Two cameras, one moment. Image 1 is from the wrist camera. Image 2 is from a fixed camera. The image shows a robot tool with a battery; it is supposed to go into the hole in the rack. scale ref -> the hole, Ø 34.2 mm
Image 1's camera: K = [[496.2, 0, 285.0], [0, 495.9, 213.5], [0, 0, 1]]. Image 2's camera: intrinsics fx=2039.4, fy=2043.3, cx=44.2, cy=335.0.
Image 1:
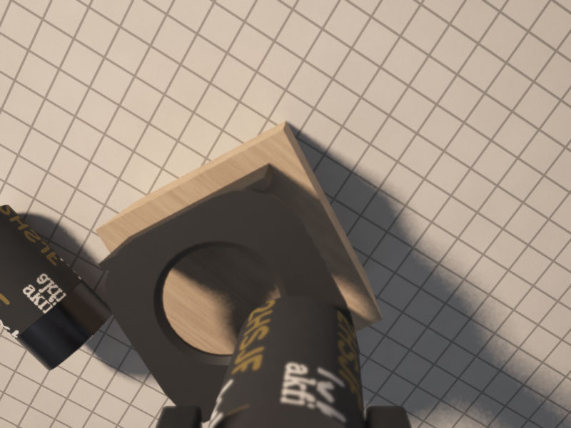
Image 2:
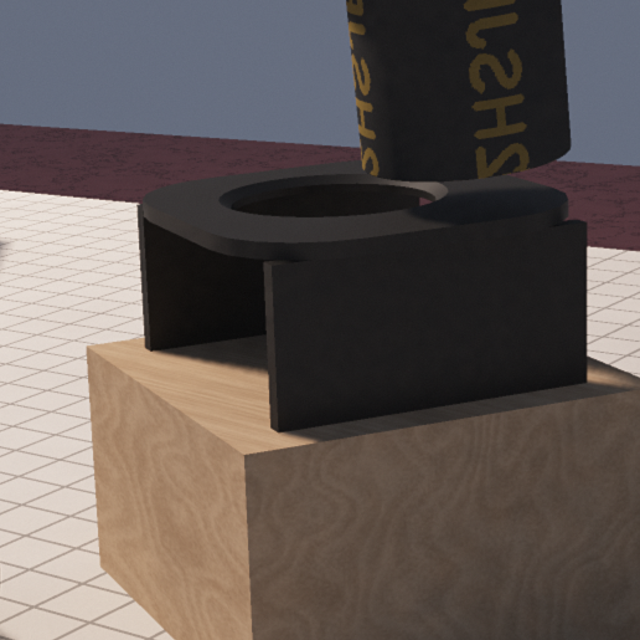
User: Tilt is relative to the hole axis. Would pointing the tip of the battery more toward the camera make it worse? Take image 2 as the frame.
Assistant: No
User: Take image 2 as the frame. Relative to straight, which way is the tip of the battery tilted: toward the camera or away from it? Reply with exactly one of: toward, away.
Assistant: away
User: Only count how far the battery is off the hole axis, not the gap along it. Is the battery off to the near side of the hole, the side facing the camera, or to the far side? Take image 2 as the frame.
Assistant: near
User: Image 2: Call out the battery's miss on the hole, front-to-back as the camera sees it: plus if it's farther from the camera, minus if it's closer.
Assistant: -10 mm
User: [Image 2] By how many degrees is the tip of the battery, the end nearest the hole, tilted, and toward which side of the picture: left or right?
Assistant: 4° to the right
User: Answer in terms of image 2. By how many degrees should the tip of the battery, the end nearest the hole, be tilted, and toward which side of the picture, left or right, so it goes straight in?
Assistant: 4° to the left
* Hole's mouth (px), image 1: (220, 305)
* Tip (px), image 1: (297, 349)
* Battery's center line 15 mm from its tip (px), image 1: (293, 384)
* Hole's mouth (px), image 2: (332, 194)
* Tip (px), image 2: (465, 157)
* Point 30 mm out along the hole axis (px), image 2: (326, 14)
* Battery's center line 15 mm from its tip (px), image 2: (457, 65)
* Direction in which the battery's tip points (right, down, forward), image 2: [0.14, 0.95, 0.28]
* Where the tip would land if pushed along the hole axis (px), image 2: (466, 201)
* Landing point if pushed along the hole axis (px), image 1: (297, 336)
